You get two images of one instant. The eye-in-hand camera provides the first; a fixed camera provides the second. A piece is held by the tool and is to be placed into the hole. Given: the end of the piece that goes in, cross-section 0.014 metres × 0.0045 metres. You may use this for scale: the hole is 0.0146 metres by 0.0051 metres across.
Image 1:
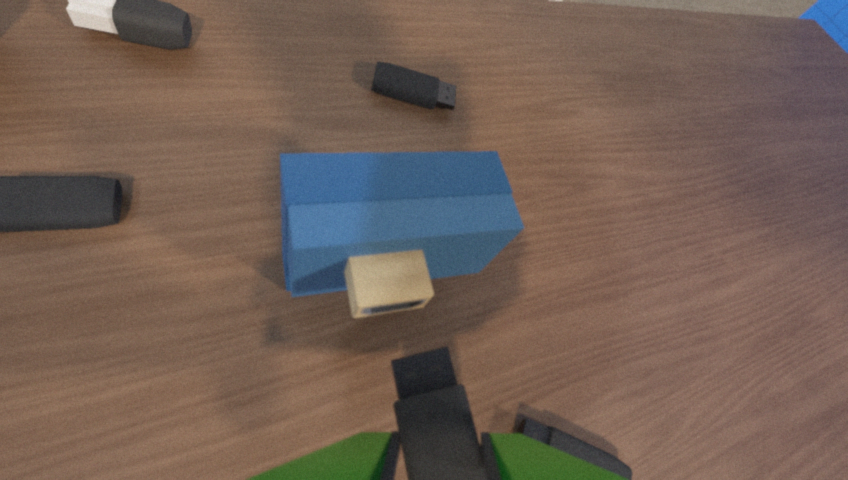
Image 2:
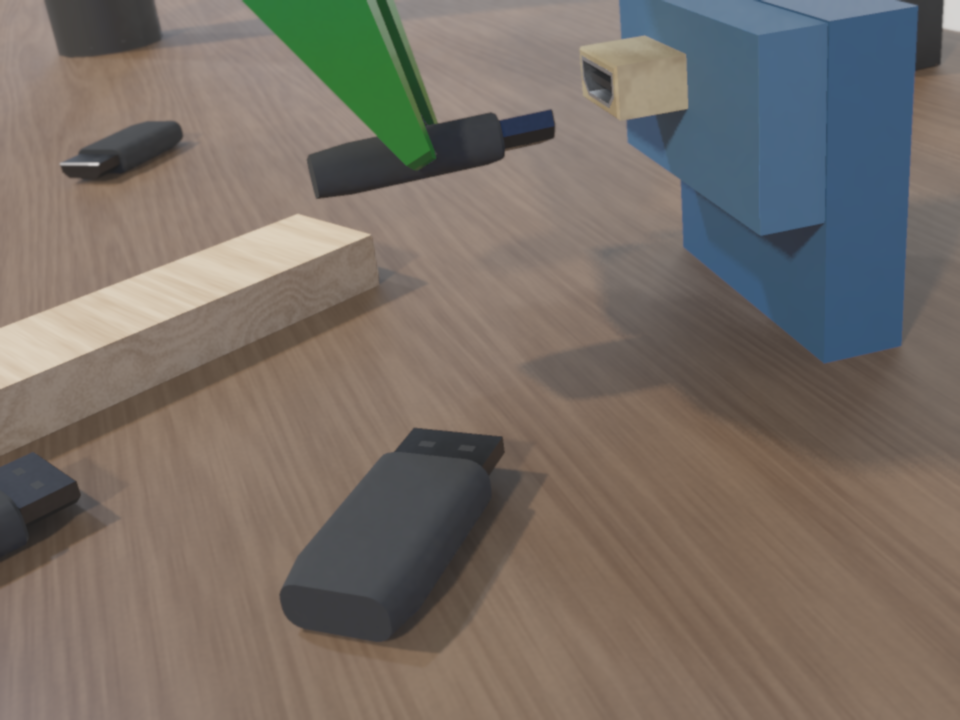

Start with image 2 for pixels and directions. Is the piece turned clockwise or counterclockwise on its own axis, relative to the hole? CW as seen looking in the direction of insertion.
counterclockwise
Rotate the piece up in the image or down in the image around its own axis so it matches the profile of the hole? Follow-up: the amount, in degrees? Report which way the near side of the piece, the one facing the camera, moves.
down, 19°
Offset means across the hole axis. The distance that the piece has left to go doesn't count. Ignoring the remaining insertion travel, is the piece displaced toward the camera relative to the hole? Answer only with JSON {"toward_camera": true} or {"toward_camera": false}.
{"toward_camera": true}
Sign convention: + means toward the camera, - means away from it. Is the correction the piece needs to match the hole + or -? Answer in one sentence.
The correction is -.
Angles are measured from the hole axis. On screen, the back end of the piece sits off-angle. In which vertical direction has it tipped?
Down
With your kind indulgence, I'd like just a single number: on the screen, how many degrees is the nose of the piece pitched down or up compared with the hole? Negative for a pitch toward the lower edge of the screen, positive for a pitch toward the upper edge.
+2°
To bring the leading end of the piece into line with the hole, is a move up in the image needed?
yes
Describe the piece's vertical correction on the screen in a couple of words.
Move it up
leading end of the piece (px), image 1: (419, 354)
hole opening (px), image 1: (393, 307)
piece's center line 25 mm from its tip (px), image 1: (445, 467)
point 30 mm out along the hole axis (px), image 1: (423, 443)
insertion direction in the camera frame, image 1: [-0.24, -0.89, 0.39]
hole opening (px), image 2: (597, 82)
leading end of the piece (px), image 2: (545, 127)
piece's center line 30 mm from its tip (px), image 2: (367, 165)
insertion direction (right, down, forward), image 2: [0.96, -0.20, 0.17]
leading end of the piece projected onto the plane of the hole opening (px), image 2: (609, 115)
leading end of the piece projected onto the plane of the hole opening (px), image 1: (409, 309)
